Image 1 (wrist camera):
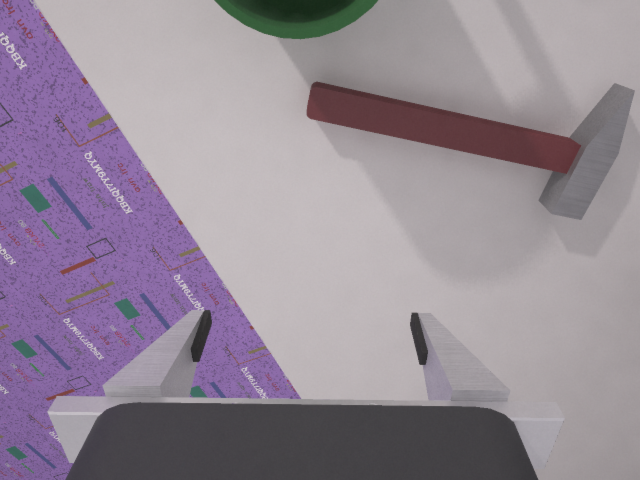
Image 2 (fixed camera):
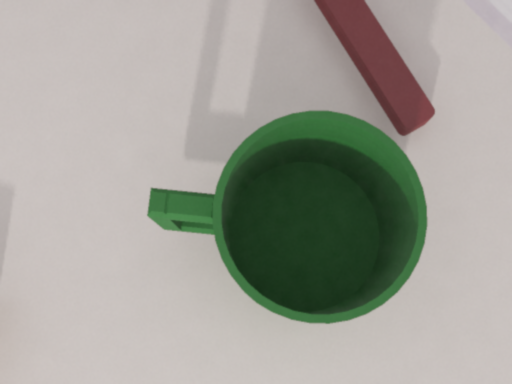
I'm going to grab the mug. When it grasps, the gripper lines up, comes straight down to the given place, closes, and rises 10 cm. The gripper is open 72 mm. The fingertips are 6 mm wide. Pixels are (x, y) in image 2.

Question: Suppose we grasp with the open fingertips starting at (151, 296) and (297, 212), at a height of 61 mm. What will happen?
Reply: It's held firmly, and lifts cleanly.
